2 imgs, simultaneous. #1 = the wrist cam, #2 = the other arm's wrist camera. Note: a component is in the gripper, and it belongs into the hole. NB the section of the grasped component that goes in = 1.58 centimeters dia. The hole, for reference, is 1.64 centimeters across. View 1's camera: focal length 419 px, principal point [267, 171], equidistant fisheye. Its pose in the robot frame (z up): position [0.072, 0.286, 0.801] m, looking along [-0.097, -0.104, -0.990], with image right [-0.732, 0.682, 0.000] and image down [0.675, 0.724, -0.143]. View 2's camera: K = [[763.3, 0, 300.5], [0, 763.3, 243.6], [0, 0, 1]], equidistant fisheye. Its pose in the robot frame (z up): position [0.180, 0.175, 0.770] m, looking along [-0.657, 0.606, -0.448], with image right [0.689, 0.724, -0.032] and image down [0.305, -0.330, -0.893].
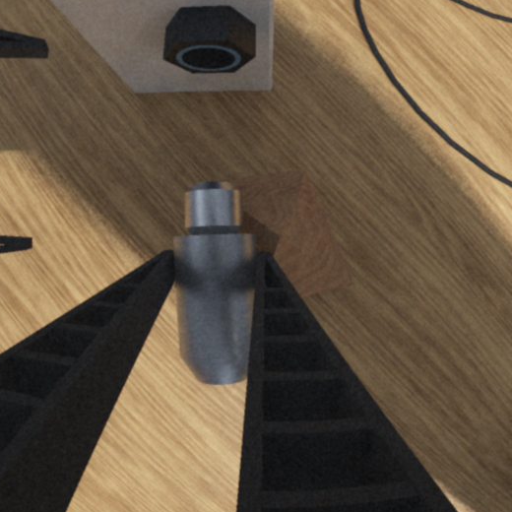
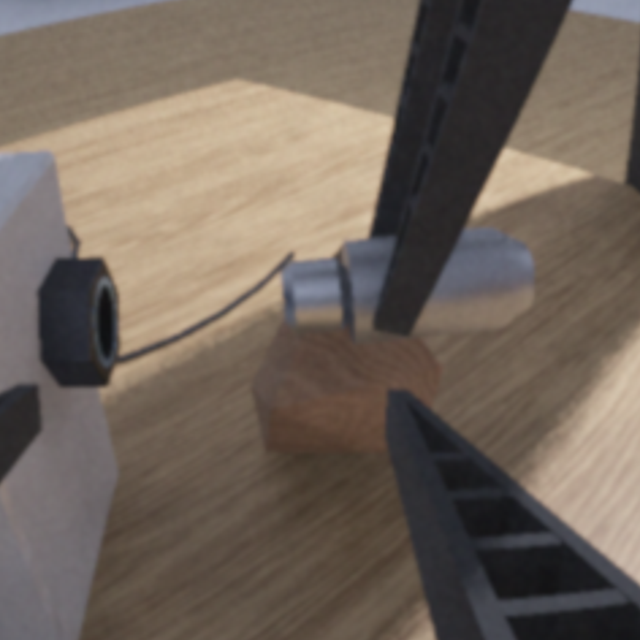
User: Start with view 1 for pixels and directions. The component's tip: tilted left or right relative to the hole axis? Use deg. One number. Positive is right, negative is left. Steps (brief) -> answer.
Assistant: Tip at [212, 184]
50 mm back along its center line: [221, 366]
If it were straight, that would be at [213, 363]
The difference has a component of 8.2 px right
At about 3.65 px/mm, that's 8.2 / 3.65 = 2.2 mm
Its back end leans asin(2.2 / 50) = 3° that way, so its tip points left
So: -3
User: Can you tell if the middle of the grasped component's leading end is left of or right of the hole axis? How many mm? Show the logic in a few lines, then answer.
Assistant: Tip at [212, 184], hole at [208, 58]
Gap along the axis ≈ 38.4 mm
Pushed straight in, it lands at [216, 54]
Its miss has a component of 7.9 px right
Scale that way ≈ 3.35 px/mm
Offset = 7.9 / 3.35 = 2.4 mm
So: right, 2.4 mm
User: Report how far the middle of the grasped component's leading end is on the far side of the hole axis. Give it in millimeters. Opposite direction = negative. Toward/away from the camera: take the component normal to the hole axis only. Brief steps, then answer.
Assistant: View 1: tip at [212, 184], hole at [208, 58]
View 2: tip at [282, 298], hole at [106, 322]
Let g be the gap along the axis, d the offset away from view 1's camera, and s the offset to the right in view 1
s ≈ 2.4 mm
In view 1 it looks 33.9 mm out along the axis: 0.92 g + 0.4 d = 33.9
In view 2 it looks -4.1 mm across the axis (down is positive): 0.91 d - 0.41 s = -4.1
Solving: g = 38.3 mm, d = -3.4 mm
So: -3.4
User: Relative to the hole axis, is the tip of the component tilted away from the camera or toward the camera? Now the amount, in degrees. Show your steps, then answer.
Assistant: Tip at [212, 184]
50 mm back along its center line: [221, 366]
If it were straight, that would be at [213, 363]
The difference has a component of 2.6 px toward the camera
At about 1.11 px/mm, that's 2.6 / 1.11 = 2.3 mm
Its back end leans asin(2.3 / 50) = 3° that way, so its tip points away from the camera
So: away, 3 deg
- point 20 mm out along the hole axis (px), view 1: [205, 122]
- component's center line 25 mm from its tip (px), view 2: [399, 287]
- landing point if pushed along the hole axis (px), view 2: [106, 303]
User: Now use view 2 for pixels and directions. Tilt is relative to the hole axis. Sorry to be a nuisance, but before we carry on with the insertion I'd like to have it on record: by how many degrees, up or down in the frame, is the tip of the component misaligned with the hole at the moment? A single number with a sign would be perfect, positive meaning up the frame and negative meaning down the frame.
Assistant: -3°
